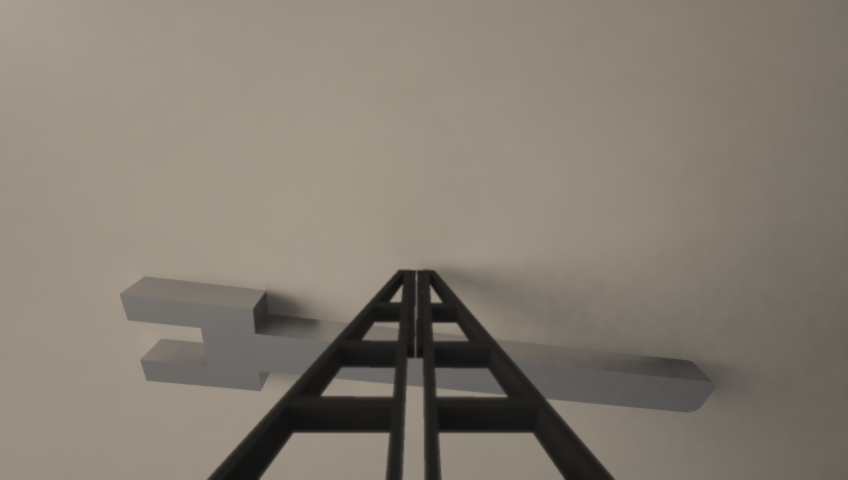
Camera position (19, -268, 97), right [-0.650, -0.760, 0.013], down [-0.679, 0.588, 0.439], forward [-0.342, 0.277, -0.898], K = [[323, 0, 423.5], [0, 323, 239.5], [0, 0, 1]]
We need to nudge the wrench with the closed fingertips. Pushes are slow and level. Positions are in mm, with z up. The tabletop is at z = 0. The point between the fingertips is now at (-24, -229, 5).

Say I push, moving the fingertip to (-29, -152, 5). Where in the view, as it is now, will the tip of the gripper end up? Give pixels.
(282, 388)

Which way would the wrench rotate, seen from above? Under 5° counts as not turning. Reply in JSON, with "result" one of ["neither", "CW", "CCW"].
{"result": "CCW"}
